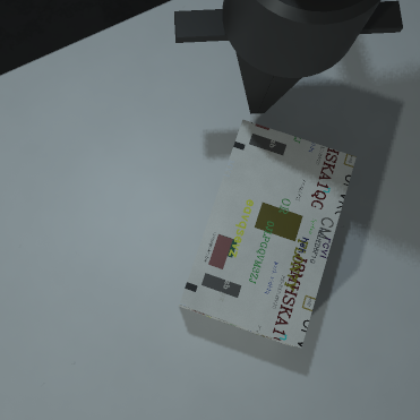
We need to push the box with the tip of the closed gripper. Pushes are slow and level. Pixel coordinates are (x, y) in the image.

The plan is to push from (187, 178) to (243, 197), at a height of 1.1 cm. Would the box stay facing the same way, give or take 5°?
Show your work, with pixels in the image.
In the image, it goes mostly right.
The center of mass is at (263, 234). Projected to the push's height, it's at (259, 238).
The push's line passes above the center of mass.
Pushing right, above the center of mass, turns it clockwise.
Answer: No.
